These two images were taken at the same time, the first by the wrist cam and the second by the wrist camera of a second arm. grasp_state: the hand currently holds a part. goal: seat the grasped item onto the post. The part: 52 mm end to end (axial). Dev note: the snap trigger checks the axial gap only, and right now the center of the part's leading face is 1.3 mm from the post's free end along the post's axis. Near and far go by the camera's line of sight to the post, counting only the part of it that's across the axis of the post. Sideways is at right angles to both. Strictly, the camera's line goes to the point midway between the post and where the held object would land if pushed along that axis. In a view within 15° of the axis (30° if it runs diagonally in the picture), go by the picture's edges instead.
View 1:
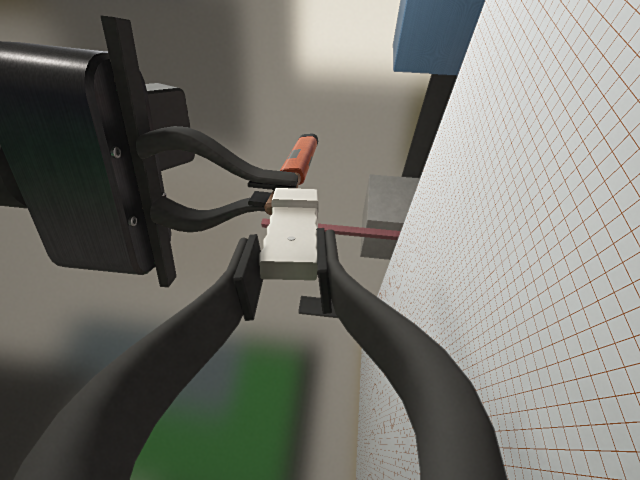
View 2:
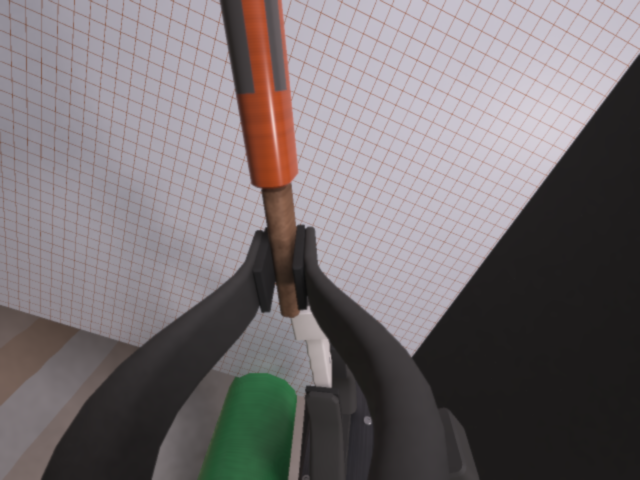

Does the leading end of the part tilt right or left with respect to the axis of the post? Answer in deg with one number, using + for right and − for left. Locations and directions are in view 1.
-5

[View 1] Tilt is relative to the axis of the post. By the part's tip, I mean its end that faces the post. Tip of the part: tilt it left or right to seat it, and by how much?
Right by 5°

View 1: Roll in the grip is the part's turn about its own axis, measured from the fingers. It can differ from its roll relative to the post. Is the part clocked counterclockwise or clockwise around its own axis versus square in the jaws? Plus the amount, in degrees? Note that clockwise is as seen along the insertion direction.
8° clockwise

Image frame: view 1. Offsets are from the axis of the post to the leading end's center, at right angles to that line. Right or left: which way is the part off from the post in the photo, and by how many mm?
Right, 7 mm

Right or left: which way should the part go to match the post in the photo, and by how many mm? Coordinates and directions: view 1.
Left, 7 mm

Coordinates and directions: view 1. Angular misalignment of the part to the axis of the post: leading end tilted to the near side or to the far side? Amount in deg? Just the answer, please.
4° to the far side

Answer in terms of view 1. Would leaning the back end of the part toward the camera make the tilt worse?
Yes

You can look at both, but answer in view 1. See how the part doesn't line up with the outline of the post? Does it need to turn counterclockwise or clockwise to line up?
counterclockwise

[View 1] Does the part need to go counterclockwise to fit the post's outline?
Yes

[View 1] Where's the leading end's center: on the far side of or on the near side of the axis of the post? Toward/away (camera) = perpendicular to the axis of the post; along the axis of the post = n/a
near side

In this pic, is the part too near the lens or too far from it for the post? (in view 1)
Too near

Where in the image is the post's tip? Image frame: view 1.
(276, 210)

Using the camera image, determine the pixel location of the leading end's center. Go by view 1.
(296, 202)

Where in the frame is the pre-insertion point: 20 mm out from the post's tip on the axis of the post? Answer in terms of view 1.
(265, 231)

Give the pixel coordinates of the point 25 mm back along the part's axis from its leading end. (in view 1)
(293, 228)

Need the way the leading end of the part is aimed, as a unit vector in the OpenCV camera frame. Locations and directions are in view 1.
[-0.03, -0.47, 0.88]

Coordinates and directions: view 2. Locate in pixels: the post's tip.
(293, 309)

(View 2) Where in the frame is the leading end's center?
(310, 293)

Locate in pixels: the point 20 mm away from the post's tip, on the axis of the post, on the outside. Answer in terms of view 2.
(298, 352)

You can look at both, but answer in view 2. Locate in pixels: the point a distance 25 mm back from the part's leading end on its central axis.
(317, 339)

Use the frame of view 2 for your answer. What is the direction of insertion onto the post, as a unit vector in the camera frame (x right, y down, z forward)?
[-0.06, -0.89, -0.46]

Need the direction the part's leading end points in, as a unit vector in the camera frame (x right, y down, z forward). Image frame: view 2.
[-0.10, -0.83, -0.55]

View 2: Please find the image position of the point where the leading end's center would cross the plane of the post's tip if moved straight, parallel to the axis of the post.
(309, 290)

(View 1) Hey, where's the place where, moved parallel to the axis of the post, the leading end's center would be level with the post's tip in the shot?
(296, 201)

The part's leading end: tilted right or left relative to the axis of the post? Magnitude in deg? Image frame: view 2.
3° left

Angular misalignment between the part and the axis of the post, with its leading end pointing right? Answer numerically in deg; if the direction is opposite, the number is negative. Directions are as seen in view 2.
-3
